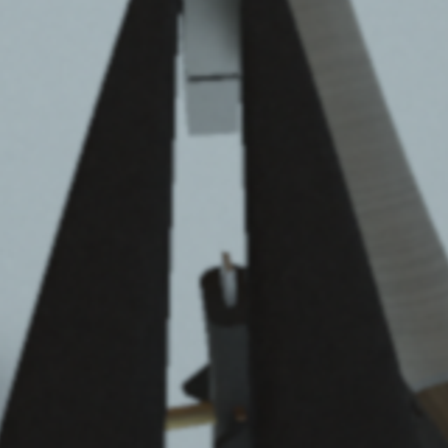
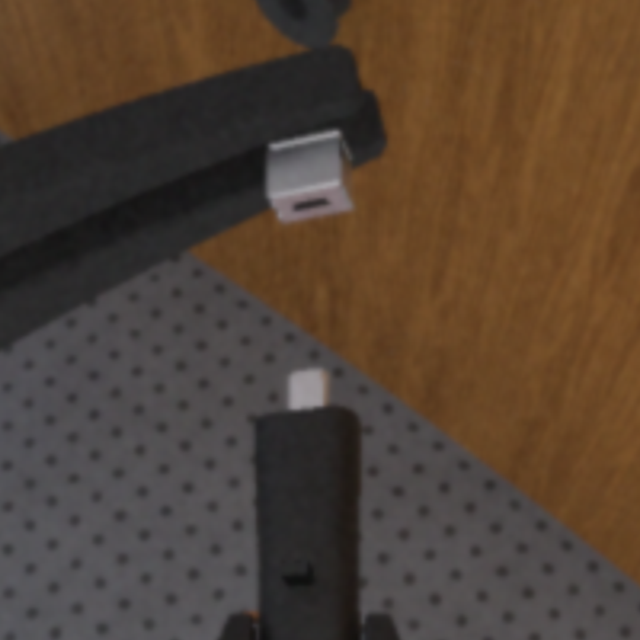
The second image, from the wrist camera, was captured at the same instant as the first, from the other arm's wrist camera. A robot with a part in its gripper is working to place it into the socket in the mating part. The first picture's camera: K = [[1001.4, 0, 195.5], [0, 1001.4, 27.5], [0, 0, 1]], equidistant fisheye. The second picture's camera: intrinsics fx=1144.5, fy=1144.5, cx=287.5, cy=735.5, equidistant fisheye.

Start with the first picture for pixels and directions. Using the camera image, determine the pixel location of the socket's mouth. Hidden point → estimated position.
(209, 111)

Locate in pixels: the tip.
(227, 261)

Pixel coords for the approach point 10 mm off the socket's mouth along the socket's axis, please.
(210, 177)

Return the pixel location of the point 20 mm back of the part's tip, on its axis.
(231, 353)

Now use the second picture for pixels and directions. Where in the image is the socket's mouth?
(310, 204)

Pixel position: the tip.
(307, 373)

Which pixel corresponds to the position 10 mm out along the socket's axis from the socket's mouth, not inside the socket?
(311, 270)

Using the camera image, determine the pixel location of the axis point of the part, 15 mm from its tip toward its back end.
(308, 498)

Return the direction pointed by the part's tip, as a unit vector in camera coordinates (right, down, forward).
[0.00, -0.96, 0.27]

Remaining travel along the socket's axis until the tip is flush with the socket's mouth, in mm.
25.1 mm

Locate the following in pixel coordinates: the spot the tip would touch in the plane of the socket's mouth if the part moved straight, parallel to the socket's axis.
(305, 193)

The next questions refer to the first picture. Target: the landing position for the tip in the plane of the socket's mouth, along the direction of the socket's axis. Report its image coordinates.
(228, 110)

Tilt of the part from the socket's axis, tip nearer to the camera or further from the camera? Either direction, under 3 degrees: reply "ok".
ok

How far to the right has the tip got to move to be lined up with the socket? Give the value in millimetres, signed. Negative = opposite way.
-2.0

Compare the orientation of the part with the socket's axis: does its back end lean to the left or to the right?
Right

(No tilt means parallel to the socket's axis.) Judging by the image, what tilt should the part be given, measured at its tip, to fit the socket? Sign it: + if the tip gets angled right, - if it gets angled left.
2°

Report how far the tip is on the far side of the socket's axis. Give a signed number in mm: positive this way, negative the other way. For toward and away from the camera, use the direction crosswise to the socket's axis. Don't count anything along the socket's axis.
0.2
